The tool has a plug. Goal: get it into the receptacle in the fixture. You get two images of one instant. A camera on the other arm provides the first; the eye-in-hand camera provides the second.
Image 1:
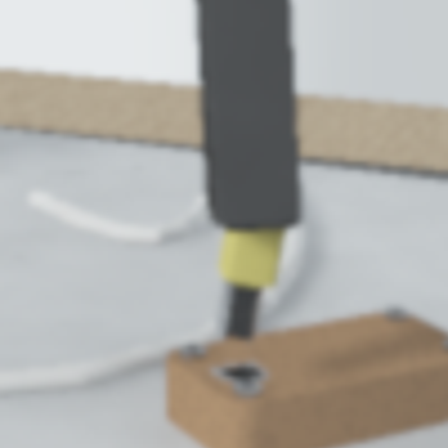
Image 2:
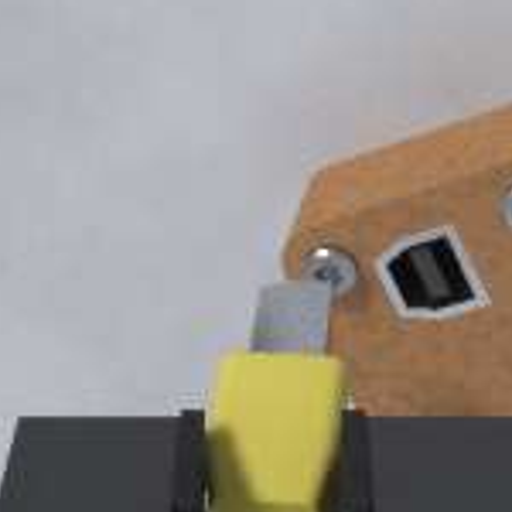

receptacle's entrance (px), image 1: (242, 373)
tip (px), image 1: (235, 335)
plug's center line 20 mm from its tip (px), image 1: (253, 240)
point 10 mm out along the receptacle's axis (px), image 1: (243, 329)
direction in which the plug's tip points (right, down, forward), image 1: [-0.18, 0.96, 0.21]
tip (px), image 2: (297, 308)
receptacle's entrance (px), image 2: (428, 276)
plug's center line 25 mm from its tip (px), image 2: (270, 497)
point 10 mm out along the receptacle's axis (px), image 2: (417, 327)
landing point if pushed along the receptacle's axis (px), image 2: (319, 242)
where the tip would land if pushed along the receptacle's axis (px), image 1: (233, 395)
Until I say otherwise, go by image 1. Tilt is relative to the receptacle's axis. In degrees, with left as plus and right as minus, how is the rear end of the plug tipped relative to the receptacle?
-9°
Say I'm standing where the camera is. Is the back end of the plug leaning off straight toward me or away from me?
Away
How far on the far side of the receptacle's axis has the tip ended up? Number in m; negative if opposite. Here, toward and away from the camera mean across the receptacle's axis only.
-0.012
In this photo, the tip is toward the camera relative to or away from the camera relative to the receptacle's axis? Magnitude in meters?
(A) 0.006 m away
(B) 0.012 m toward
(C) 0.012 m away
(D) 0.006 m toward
B
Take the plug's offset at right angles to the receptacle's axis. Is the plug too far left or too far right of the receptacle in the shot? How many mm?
Left, 2 mm
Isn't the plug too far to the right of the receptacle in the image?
No
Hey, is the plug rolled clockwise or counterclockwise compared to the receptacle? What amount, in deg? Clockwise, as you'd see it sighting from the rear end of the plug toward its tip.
clockwise, 26°
